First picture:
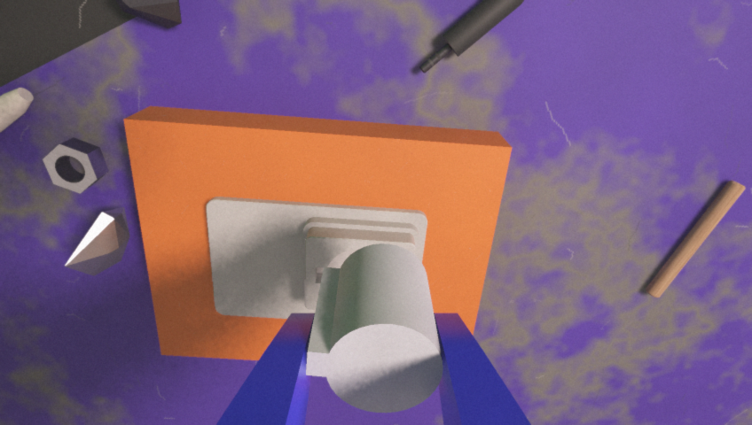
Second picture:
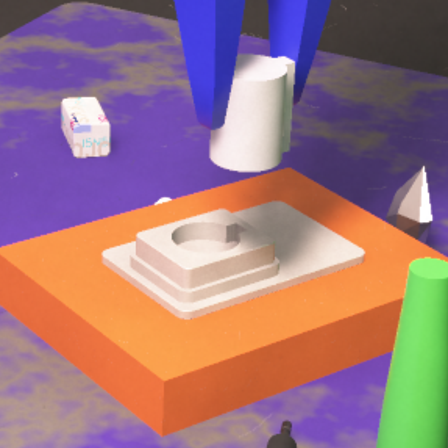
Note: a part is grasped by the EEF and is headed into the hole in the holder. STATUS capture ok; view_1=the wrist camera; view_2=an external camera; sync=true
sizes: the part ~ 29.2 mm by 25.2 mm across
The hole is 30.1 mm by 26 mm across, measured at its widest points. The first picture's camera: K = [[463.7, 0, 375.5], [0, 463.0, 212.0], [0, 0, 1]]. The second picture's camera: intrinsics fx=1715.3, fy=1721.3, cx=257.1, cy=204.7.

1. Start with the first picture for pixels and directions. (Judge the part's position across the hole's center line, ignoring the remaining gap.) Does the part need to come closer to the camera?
No.
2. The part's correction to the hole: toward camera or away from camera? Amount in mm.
Away from camera, 28.9 mm.
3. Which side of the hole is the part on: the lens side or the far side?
the lens side
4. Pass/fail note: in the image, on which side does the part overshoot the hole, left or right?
Right
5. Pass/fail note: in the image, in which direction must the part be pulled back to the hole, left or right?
Left
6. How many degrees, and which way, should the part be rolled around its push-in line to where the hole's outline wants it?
3° counterclockwise.
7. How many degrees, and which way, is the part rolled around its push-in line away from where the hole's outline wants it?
3° clockwise.
